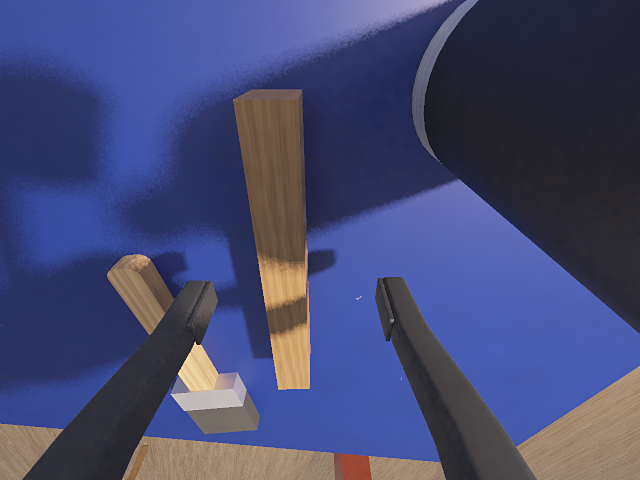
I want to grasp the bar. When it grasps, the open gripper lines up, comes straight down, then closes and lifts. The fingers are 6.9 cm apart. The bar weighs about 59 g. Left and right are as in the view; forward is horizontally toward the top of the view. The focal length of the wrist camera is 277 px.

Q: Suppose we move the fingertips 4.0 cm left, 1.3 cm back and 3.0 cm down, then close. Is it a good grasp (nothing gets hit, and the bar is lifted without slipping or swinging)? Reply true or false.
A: false

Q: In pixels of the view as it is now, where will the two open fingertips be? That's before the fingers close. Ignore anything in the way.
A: [162, 270] and [289, 268]

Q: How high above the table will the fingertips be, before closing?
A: 0.7 cm
